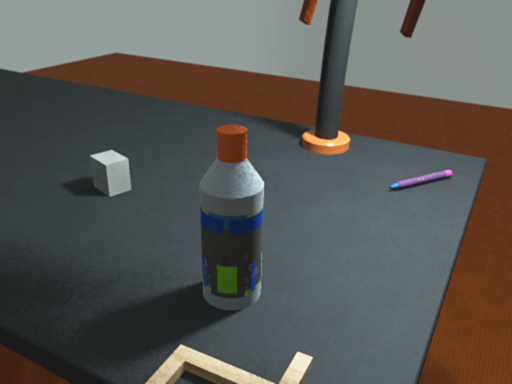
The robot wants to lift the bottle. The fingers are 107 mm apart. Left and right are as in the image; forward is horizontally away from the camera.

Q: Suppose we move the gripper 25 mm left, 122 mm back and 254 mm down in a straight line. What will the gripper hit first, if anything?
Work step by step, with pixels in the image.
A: Path of the gripper's tip: (351, 28) to (319, 315)
Height above the table: 266 mm to 12 mm
Nothing is in the way.
Answer: Nothing
